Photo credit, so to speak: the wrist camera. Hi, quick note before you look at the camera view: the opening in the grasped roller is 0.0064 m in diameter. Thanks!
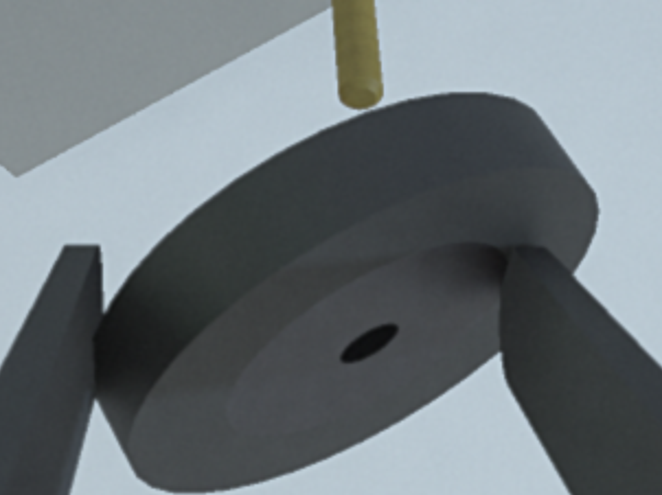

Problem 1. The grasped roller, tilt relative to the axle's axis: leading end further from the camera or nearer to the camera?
nearer
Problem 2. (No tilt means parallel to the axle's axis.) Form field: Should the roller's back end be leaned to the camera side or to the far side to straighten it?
The back end should be leaned 14.6° to the camera side.
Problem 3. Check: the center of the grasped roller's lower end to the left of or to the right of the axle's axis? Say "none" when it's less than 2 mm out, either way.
left
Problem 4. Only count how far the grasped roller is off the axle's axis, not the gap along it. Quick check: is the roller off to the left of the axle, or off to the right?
It's off to the left.
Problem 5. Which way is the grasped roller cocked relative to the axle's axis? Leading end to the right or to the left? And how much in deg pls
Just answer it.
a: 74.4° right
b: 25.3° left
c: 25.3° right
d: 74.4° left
b
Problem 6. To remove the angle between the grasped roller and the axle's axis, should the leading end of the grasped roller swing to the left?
no
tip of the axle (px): [361, 99]
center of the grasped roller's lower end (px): [321, 264]
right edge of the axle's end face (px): [376, 98]
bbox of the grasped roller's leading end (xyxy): [83, 85, 545, 416]
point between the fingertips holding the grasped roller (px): [302, 300]
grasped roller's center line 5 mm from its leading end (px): [345, 305]
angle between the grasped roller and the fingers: 53.9°
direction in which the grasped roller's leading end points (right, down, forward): [-0.46, -0.78, 0.42]
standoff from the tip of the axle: 0.0233 m
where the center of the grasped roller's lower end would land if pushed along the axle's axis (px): [311, 99]
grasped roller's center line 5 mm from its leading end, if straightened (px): [323, 304]
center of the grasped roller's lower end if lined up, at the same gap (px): [375, 264]
